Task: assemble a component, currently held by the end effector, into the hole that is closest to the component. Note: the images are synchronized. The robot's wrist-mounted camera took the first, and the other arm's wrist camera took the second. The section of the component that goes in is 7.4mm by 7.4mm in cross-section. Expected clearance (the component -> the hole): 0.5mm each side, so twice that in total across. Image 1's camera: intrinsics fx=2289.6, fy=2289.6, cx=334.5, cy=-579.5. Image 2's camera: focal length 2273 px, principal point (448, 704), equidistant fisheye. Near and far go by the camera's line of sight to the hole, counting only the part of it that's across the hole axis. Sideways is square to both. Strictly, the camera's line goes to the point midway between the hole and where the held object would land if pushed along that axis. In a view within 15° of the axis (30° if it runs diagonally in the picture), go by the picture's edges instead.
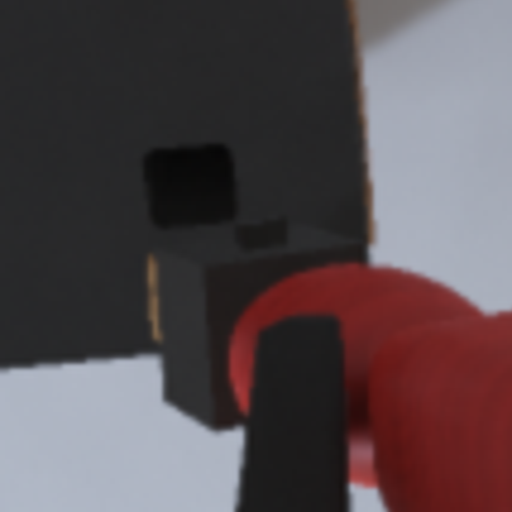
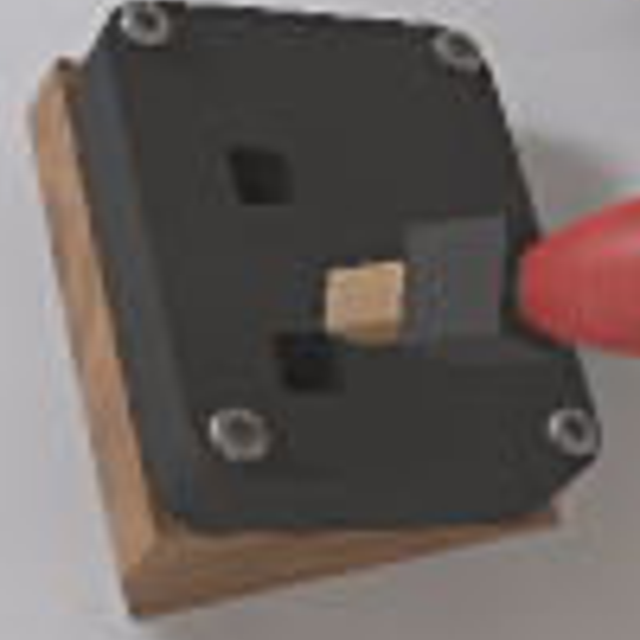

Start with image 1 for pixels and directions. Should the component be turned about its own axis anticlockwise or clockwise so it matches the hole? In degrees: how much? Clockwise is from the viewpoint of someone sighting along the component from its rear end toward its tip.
6 degrees anticlockwise
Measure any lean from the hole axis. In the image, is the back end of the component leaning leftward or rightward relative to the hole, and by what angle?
Rightward, 18°
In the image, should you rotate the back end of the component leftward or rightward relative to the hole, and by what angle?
Leftward, 18°
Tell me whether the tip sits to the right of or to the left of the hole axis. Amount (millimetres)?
0.6 mm right
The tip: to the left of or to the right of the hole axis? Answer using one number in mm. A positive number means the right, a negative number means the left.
+0.6
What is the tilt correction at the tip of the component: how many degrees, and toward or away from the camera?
29° toward the camera
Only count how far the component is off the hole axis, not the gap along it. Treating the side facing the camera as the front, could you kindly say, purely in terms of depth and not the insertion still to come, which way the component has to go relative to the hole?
Toward the front
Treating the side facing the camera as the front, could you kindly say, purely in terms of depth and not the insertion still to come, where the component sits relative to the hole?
Behind it
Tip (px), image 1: (189, 291)
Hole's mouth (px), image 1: (190, 186)
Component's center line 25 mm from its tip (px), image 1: (285, 333)
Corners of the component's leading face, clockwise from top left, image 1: (146, 252), (226, 241), (233, 329), (152, 342)
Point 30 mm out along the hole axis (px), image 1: (174, 399)
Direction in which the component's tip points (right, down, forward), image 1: [-0.36, 0.21, 0.91]
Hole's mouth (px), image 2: (309, 362)
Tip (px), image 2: (345, 307)
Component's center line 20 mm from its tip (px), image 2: (487, 292)
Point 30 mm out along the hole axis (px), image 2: (419, 231)
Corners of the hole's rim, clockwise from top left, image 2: (270, 331), (332, 332), (347, 392), (285, 392)
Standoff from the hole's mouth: 13.7 mm
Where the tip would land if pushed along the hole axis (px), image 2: (298, 364)
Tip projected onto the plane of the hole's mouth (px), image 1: (196, 200)
